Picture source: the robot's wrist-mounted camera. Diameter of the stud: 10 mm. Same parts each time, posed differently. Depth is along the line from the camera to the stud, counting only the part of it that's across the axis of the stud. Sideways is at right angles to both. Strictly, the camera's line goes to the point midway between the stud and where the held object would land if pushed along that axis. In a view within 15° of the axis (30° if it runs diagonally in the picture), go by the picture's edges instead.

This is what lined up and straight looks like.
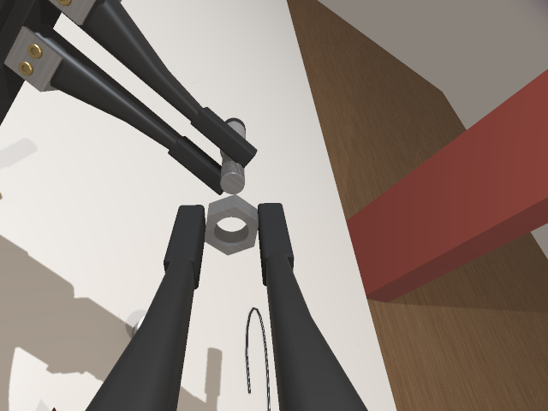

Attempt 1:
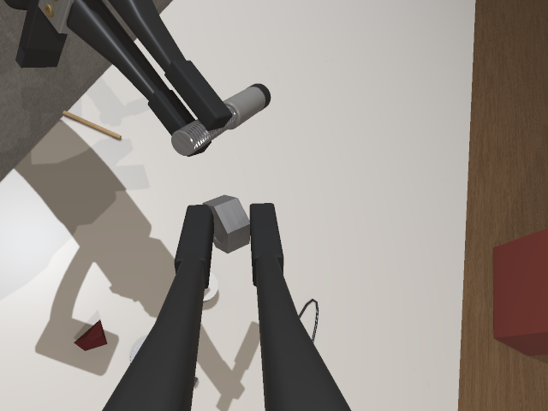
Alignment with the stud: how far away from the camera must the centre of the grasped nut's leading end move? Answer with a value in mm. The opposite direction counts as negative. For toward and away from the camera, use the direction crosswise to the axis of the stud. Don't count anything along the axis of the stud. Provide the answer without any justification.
+9.6
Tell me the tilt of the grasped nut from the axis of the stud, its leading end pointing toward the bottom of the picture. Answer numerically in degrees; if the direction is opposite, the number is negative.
+20
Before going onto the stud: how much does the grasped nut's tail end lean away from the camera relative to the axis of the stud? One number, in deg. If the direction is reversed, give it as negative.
+27
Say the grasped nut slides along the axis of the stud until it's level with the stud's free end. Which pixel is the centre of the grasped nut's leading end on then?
[255, 198]
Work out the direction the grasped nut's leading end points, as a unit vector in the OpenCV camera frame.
[0.81, -0.34, 0.48]

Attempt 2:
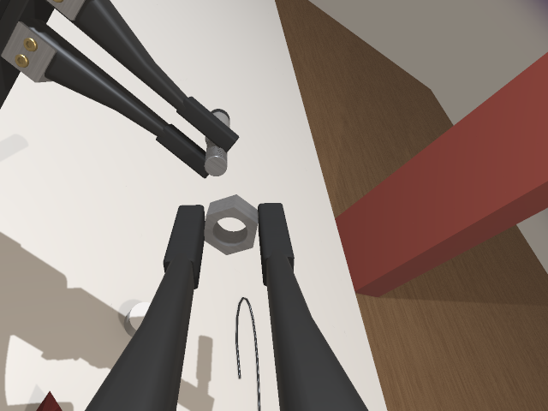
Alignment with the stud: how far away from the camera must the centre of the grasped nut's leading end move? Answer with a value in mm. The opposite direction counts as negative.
-0.3
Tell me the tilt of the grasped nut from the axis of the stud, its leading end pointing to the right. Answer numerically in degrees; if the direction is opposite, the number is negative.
+6
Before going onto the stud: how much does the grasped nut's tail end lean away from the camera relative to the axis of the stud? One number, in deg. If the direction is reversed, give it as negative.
+1
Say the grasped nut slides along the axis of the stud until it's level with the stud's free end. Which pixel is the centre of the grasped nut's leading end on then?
[231, 167]
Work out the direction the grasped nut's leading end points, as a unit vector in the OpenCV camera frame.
[0.00, -0.50, 0.87]

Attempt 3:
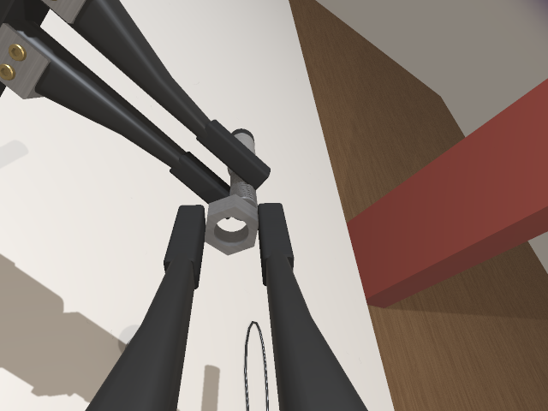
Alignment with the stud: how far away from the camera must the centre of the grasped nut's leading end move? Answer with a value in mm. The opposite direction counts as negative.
-0.6
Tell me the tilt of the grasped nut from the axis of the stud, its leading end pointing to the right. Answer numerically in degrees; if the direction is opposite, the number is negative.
0
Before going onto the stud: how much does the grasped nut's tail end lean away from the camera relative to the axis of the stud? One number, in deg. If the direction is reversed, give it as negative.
0
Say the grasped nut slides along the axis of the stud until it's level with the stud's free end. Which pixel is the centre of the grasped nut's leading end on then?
[231, 211]
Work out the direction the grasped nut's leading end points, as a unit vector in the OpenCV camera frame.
[-0.09, -0.49, 0.87]

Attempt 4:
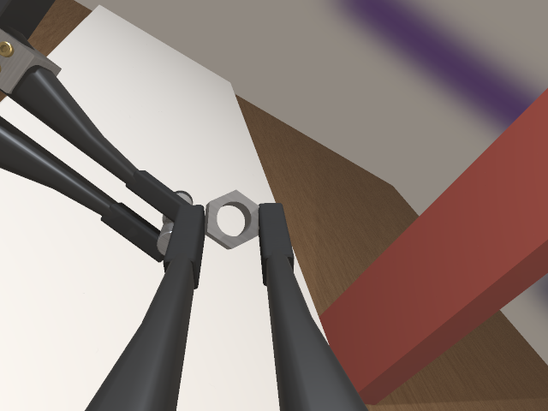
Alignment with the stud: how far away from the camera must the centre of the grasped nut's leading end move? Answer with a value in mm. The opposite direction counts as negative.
+11.8
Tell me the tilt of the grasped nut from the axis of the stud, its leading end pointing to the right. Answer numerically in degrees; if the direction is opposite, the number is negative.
-7
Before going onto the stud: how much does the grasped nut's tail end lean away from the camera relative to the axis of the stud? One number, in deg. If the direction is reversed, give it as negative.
-22
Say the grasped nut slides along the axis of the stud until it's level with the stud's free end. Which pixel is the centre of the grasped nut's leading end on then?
[226, 212]
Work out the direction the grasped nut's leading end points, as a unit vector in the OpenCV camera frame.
[-0.31, 0.15, 0.94]

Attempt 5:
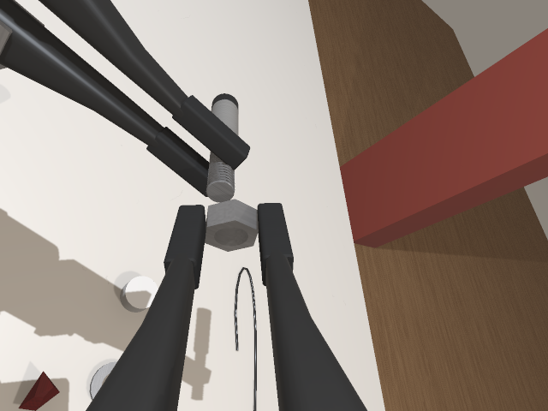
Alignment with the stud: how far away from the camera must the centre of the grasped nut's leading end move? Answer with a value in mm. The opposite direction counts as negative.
-2.6
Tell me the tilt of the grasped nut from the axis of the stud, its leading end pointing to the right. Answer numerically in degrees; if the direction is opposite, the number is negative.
-1
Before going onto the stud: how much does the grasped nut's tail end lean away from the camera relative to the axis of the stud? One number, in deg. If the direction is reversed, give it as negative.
+13
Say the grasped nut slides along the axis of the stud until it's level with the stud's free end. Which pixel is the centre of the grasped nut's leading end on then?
[231, 198]
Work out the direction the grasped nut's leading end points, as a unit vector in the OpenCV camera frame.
[-0.07, -0.79, 0.61]

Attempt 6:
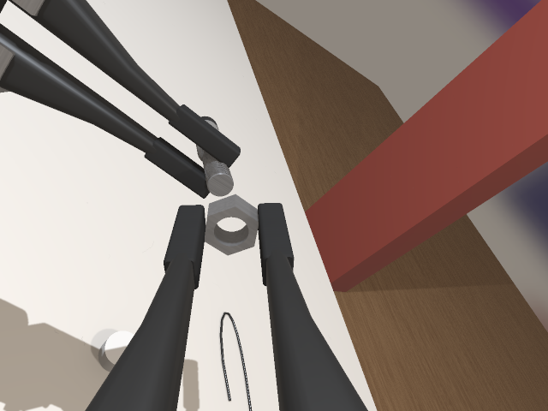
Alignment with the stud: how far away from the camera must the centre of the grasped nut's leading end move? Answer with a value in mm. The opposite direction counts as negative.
-3.7
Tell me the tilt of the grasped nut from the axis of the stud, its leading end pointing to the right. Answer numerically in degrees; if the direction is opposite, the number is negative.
+9
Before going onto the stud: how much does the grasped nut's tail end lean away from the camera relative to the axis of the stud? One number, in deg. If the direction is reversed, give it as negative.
-2
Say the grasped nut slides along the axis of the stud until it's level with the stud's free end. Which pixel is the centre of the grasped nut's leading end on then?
[224, 193]
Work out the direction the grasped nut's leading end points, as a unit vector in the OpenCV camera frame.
[-0.09, -0.49, 0.87]

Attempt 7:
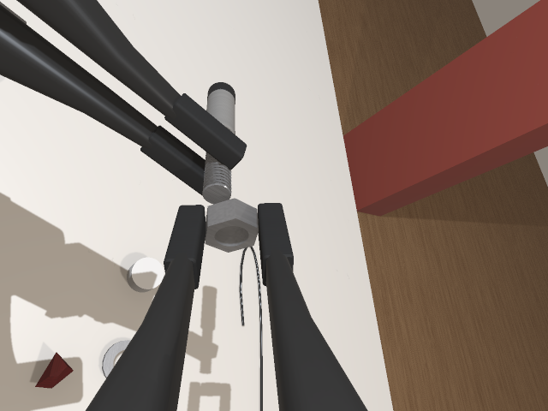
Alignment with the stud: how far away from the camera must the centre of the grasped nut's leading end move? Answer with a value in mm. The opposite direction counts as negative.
-2.7
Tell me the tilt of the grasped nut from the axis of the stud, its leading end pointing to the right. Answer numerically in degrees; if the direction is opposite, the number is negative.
-3
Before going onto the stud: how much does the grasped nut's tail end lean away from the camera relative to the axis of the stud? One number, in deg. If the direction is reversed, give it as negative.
+5
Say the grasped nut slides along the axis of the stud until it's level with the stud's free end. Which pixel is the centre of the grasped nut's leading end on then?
[230, 201]
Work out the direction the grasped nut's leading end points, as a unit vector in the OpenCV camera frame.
[-0.11, -0.76, 0.64]
